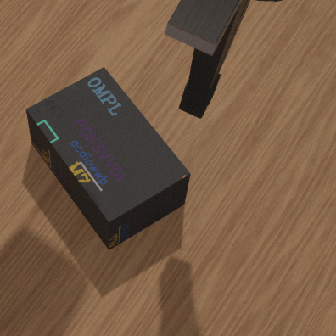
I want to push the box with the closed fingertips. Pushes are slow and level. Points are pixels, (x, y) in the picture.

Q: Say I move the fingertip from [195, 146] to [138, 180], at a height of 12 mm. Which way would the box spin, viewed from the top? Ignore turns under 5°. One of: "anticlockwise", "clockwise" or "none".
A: clockwise
